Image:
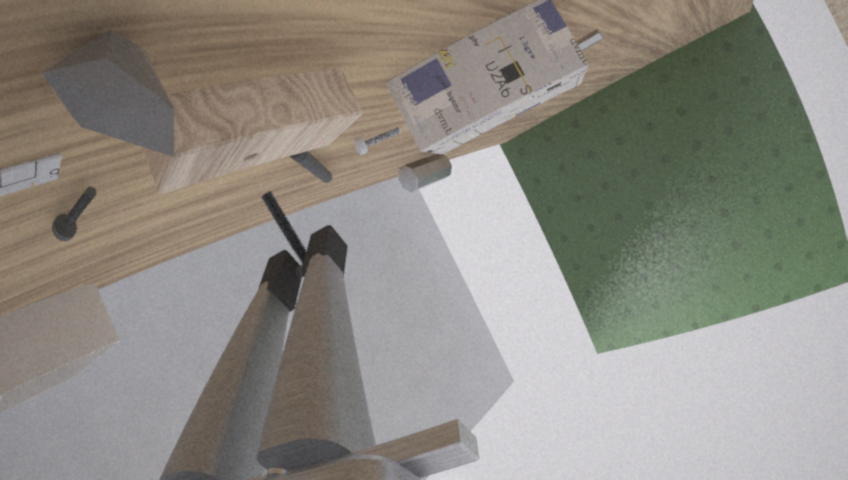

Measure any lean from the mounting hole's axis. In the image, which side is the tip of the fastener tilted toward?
Left
